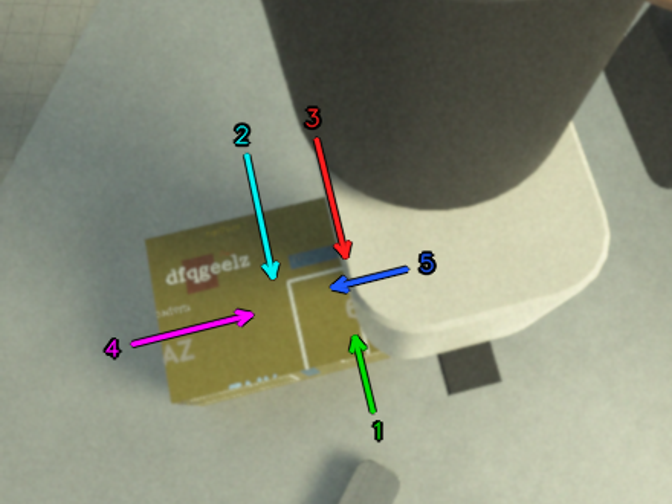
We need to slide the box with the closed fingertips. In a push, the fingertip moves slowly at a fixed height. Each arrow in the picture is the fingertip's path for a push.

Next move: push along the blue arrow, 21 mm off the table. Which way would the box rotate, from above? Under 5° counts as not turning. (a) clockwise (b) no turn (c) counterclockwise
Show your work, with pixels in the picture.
The push goes from (406, 269) to (333, 287).
In the picture, it goes mostly left.
The center of mass is at (274, 302).
The push's line passes through the center of mass.
Pushing left, through the center of mass, slides it with almost no turn.
Answer: b
